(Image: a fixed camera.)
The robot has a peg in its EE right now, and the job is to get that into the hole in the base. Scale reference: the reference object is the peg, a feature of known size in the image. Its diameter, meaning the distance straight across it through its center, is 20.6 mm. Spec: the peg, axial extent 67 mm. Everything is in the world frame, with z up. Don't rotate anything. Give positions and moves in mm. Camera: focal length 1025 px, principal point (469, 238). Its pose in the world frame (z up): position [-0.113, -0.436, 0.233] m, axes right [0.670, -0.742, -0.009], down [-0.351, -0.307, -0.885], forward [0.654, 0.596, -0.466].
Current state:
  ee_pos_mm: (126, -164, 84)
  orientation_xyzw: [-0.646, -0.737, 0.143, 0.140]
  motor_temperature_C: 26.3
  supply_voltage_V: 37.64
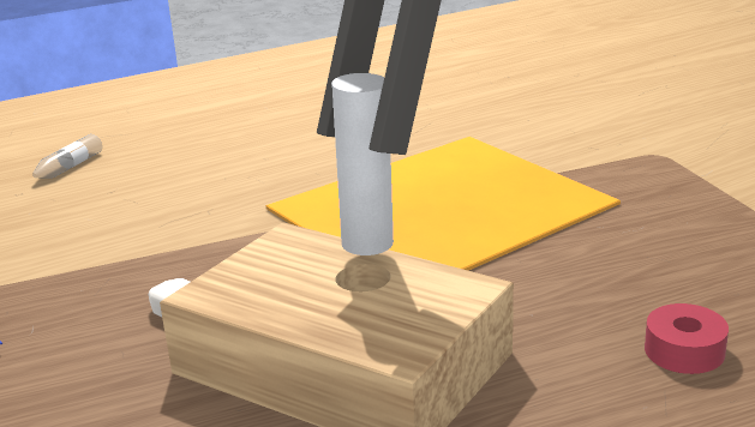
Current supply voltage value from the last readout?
37.64 V
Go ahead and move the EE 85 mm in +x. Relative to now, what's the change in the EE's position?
(85, 0, 0)
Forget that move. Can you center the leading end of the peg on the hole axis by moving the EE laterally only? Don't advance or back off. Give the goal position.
(115, -173, 84)
